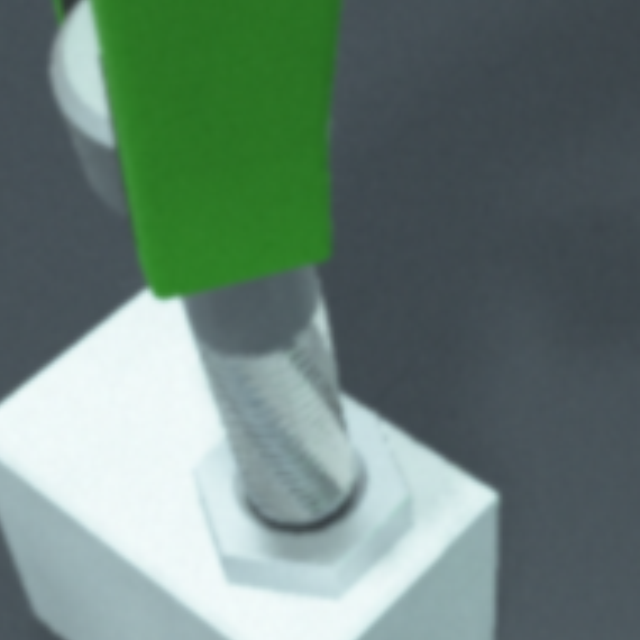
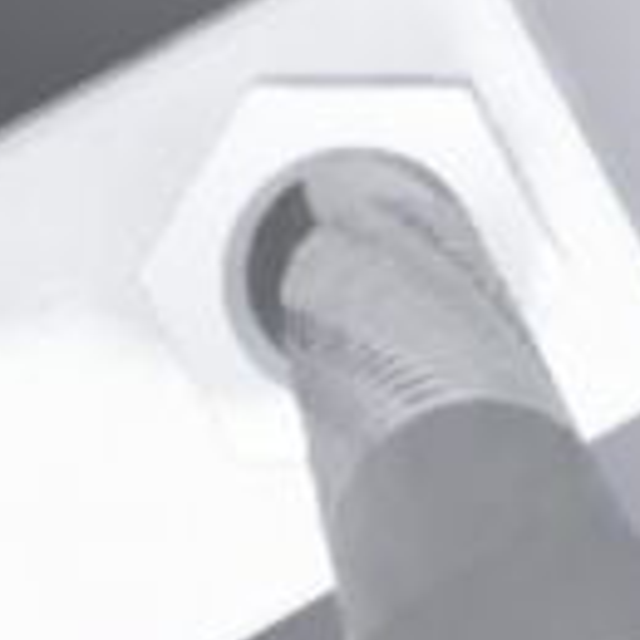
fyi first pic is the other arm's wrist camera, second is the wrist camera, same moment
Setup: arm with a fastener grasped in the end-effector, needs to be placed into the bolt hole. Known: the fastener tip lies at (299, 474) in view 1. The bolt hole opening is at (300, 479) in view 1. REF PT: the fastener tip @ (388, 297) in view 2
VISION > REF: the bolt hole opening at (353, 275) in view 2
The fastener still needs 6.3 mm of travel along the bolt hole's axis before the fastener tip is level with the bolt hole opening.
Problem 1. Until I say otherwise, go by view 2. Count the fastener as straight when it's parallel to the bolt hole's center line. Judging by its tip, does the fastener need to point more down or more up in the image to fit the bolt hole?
down
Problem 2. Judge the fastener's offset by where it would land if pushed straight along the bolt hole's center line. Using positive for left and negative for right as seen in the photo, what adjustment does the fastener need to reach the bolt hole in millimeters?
+4 mm
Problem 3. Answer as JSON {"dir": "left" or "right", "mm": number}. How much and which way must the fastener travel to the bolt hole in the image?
{"dir": "left", "mm": 4}
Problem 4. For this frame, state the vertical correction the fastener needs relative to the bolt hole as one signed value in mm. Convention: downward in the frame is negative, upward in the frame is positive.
+1 mm
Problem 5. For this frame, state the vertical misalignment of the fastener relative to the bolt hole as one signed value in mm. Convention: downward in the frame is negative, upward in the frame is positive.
-1 mm
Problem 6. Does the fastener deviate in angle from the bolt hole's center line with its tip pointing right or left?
left
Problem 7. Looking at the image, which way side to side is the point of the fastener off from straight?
Left
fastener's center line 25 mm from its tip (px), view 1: (280, 405)
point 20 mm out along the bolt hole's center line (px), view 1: (290, 408)
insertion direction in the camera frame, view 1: [0.06, 0.65, 0.76]
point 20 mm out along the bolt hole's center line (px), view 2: (338, 320)
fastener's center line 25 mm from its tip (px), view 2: (420, 388)
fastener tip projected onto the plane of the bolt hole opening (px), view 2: (391, 284)
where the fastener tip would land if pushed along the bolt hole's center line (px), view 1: (301, 496)
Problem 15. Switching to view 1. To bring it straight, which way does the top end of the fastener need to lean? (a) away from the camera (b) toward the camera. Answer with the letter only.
a
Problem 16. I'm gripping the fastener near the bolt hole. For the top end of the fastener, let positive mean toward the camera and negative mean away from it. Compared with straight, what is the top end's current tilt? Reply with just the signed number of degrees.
10
